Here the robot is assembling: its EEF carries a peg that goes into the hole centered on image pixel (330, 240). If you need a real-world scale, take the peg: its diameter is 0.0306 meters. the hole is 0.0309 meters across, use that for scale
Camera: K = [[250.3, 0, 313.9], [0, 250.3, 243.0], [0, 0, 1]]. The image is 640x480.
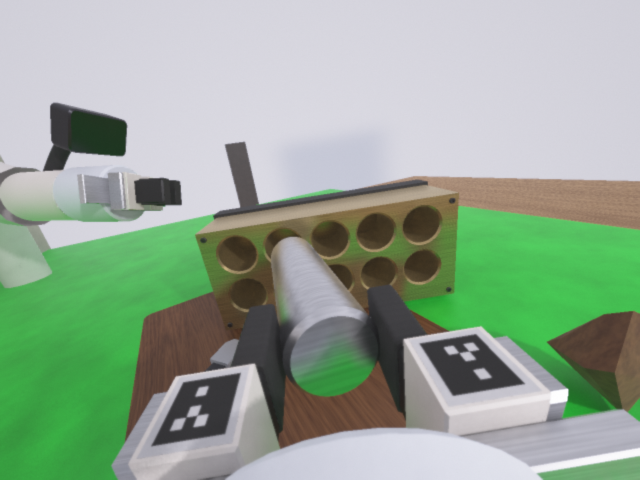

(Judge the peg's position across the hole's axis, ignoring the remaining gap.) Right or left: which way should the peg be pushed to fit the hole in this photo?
It should be pushed to the right.
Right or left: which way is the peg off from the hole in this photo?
It's off to the left.
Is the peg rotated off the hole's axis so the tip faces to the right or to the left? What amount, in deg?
9 degrees left
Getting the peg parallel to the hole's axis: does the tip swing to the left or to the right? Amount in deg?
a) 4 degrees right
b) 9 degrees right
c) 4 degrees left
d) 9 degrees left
b
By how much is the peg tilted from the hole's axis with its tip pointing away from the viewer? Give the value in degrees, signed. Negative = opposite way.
5
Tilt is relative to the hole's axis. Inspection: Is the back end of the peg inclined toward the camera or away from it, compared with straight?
The back end is inclined 5° toward the camera.
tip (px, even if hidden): (292, 257)
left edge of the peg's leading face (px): (274, 261)
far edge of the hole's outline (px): (332, 257)
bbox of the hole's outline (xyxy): [311, 221, 348, 257]
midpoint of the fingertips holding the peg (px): (325, 325)
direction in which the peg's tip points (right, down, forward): [-0.20, -0.22, 0.96]
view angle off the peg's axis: 17 degrees
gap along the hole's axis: 30 mm
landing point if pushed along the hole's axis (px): (293, 243)
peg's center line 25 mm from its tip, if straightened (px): (292, 273)
